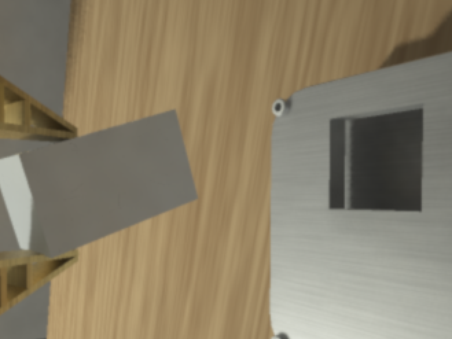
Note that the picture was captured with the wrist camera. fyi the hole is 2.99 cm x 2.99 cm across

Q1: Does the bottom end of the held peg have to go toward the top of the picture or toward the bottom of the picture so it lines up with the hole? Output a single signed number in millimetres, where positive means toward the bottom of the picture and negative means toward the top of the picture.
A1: -1.7
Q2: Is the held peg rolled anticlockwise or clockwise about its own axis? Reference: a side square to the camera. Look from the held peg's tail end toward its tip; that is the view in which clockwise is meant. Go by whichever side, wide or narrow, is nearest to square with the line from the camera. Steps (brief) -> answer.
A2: Across its tip, its midline runs from (150,116) to (172,198)
Square to the camera, that would run from (147,116) to (174,198)
So it's rolled about 6° clockwise
So: clockwise
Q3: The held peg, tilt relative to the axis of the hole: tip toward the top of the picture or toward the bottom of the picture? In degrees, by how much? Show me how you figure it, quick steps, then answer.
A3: Tip at (161,157)
50 mm back along its center line: (22,205)
If it were straight, that would be at (13,152)
The difference has a component of 52.3 px toward the bottom of the picture
At about 3.49 px/mm, that's 52.3 / 3.49 = 15.0 mm
Its tail end leans asin(15.0 / 50) = 17° that way, so its tip points toward the top of the picture
So: 17 degrees up
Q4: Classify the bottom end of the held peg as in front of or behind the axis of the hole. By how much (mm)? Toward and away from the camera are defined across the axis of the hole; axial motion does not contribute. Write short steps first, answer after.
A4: Tip at (161,157), hole at (371,161)
Gap along the axis ≈ 48.4 mm
Pushed straight in, it lands at (267,161)
Its miss has a component of 102.1 px away from the viewer
Scale that way ≈ 2.4 px/mm
Offset = 102.1 / 2.4 = 42.5 mm
So: 42.5 mm behind
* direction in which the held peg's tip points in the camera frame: [0.84, -0.32, 0.44]
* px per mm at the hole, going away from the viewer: 3.1
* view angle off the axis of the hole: 34 degrees
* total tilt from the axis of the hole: 18 degrees
